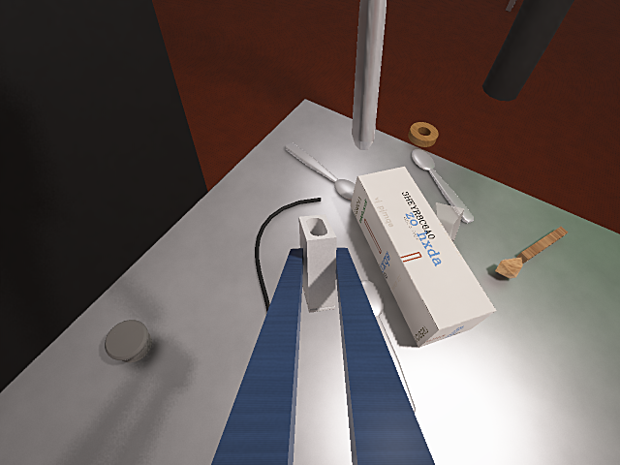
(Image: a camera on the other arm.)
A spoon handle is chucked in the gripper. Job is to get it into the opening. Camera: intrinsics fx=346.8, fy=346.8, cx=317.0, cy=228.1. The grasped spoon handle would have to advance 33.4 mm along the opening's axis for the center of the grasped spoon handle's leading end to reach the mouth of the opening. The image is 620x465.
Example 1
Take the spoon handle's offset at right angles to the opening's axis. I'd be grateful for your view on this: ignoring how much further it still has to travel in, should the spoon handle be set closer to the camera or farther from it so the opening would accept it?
closer

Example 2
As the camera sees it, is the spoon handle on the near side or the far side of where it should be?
the far side

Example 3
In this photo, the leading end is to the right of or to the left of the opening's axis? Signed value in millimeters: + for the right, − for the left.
18.0

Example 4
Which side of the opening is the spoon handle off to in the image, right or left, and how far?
Right, 18.0 mm
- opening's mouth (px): (316, 226)
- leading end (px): (361, 147)
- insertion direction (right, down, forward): [0.01, 0.88, 0.48]
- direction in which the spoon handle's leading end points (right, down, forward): [-0.02, 0.88, 0.47]
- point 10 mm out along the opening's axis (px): (316, 205)
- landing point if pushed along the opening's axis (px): (357, 222)
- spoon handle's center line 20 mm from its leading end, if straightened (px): (364, 93)
